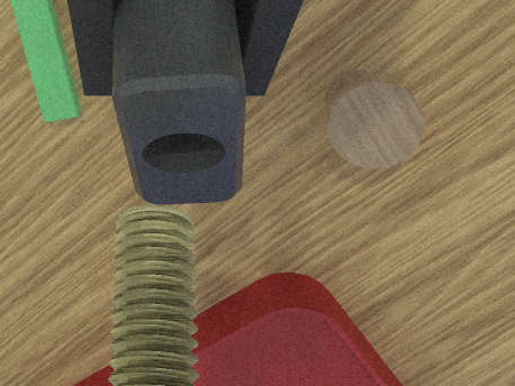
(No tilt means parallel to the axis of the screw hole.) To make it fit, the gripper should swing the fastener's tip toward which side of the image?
Left
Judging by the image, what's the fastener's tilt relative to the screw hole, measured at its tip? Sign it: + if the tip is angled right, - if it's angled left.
2°
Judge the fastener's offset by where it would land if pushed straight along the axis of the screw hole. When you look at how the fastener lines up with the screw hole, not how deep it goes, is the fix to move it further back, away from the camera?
No
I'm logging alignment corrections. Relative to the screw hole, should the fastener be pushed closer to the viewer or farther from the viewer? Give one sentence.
It should be pushed closer to the viewer.
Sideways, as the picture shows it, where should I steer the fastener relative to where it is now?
Further right
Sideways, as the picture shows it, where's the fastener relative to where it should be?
Too far left
